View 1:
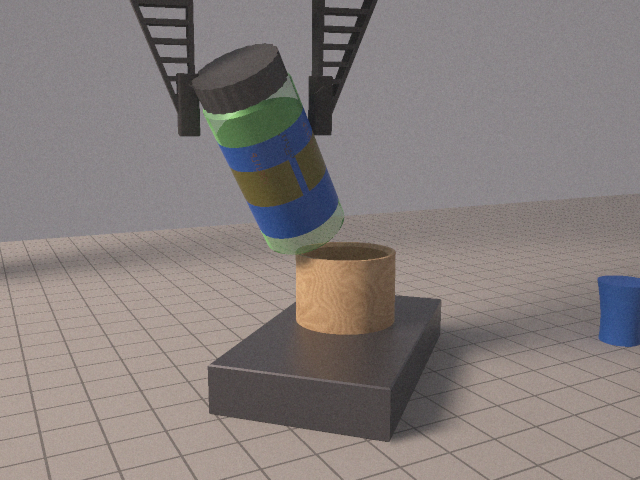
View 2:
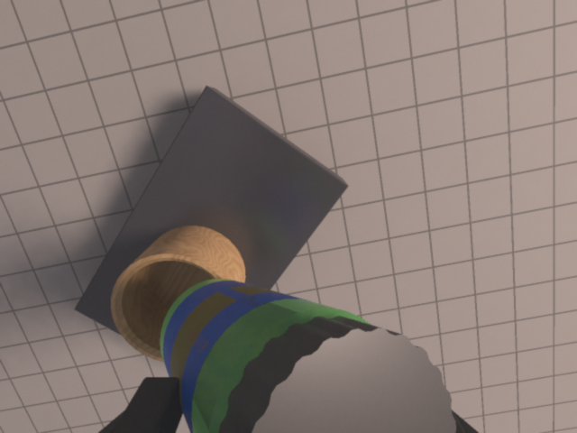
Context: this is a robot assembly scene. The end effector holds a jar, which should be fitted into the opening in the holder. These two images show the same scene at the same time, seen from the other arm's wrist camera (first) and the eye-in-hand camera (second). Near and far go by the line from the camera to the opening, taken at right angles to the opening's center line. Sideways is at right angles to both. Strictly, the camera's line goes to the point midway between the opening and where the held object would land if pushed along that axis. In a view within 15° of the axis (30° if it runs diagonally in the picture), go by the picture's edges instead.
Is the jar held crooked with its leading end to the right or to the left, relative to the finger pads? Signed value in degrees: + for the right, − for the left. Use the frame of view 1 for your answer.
+25
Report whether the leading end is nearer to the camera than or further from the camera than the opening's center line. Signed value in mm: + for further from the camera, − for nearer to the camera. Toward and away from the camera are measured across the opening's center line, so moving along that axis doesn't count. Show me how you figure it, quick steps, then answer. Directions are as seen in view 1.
View 1: leading end at (306, 229), opening at (345, 250)
View 2: leading end at (216, 332), opening at (173, 311)
Let g be the gap along the axis, d the offset away from view 1's camera, and s the offset to the right in view 1
s ≈ -20.7 mm
In view 1 it looks 11.1 mm out along the axis: 0.98 g + 0.2 d + 0.01 s = 11.1
In view 2 it looks -0.3 mm out along the axis: 0.58 g + 0.79 d + 0.21 s = -0.3
Solving: g = 12.3 mm, d = -3.9 mm
So: -3.9
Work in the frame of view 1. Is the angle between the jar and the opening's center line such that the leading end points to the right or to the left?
Right
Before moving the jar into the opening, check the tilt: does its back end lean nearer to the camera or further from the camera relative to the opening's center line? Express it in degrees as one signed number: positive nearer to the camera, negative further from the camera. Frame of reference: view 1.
+28
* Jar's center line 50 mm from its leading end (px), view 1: (271, 149)
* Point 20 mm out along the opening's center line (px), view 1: (345, 213)
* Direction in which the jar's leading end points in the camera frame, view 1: [0.32, 0.75, 0.58]
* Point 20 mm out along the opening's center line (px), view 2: (156, 340)
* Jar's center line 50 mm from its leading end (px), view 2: (262, 372)
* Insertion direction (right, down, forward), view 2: [0.00, -0.28, 0.96]
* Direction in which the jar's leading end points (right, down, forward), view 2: [-0.43, 0.08, 0.90]
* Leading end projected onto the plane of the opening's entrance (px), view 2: (222, 316)
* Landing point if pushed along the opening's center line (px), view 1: (306, 252)
